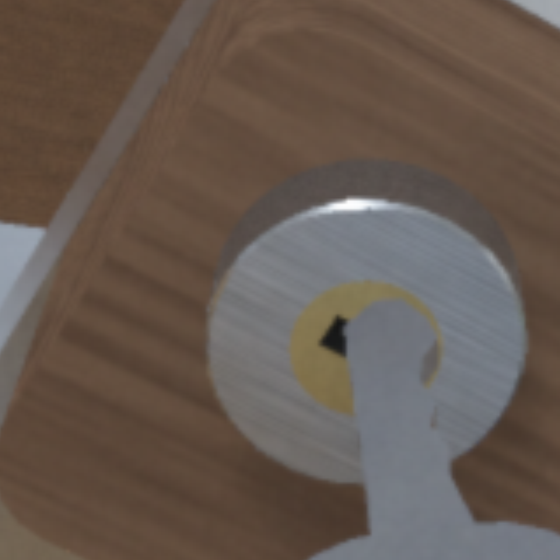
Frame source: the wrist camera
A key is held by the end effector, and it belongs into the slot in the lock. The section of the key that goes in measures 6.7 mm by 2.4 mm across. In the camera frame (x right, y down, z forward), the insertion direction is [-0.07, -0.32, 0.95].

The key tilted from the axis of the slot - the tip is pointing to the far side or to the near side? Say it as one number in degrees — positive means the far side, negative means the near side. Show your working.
Tip at (388, 313)
20 mm back along its center line: (417, 478)
If it were straight, that would be at (387, 467)
The difference has a component of 13.1 px to the far side
At about 13.58 px/mm, that's 13.1 / 13.58 = 1.0 mm
Its tail end leans asin(1.0 / 20) = 3° that way, so its tip points to the near side
Final answer: -3

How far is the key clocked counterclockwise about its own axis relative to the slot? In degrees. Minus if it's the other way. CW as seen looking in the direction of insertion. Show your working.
Across its tip, its midline runs from (374, 314) to (401, 312)
Matched to the slot, that would run from (376, 308) to (399, 318)
So it's rolled about 33° counterclockwise
Final answer: 33

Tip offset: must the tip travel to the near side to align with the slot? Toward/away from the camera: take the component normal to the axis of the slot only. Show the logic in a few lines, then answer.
Tip at (388, 313), slot at (366, 349)
Gap along the axis ≈ 14.9 mm
Pushed straight in, it lands at (388, 223)
Its miss has a component of 125.8 px to the near side
Scale that way ≈ 10.96 px/mm
Offset = 125.8 / 10.96 = 11.5 mm
Final answer: No

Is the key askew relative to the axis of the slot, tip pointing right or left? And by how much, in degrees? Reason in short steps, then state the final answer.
Tip at (388, 313)
20 mm back along its center line: (417, 478)
If it were straight, that would be at (387, 467)
The difference has a component of 30.7 px right
At about 15.71 px/mm, that's 30.7 / 15.71 = 2.0 mm
Its tail end leans asin(2.0 / 20) = 6° that way, so its tip points left
Final answer: 6° left
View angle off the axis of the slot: 30°
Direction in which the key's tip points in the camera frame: [-0.16, -0.36, 0.92]
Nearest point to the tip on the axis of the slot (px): (363, 449)
